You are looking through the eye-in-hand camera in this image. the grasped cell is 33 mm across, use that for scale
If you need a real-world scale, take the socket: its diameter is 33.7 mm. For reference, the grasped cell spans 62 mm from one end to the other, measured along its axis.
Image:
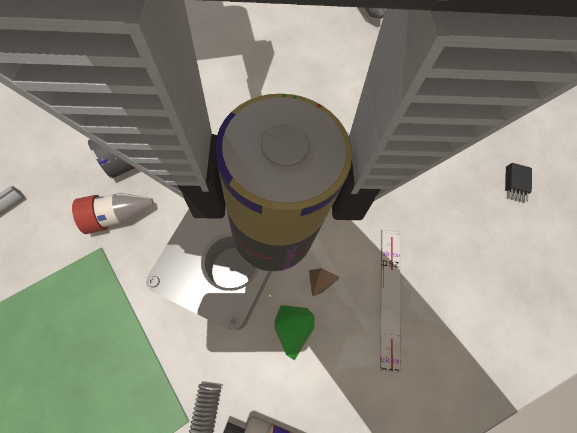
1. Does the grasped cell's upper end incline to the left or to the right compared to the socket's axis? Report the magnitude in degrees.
right, 0.9 degrees

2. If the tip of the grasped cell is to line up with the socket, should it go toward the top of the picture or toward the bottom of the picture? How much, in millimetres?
up, 3.1 mm

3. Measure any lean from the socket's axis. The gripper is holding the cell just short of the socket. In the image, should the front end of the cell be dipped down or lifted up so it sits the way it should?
up

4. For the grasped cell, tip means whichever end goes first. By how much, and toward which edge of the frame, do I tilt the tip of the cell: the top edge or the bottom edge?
3.8° toward the top edge
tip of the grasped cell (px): (273, 231)
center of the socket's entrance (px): (230, 260)
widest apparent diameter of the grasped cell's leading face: 80 px
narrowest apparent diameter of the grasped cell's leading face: 75 px
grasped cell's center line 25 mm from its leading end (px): (276, 207)
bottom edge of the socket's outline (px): (229, 287)
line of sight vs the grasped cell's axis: 19.8 degrees
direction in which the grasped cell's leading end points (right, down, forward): [-0.09, 0.38, 0.92]

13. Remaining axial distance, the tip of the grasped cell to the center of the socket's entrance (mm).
Unclear when looking along the axis: about 76 to 98 mm. A side view would help.
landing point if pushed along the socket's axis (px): (269, 266)
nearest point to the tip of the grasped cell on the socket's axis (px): (213, 223)
